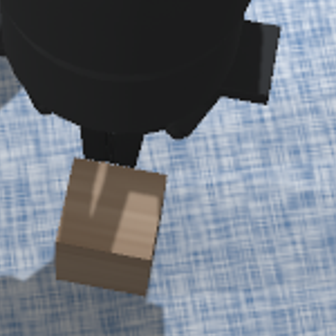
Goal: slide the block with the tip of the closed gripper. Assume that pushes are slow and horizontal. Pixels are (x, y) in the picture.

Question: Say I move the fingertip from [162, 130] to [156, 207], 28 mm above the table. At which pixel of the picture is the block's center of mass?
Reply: [110, 227]

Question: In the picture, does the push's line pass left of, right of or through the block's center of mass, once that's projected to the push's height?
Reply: Right of it

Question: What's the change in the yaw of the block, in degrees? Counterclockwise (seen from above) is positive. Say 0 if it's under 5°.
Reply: -18
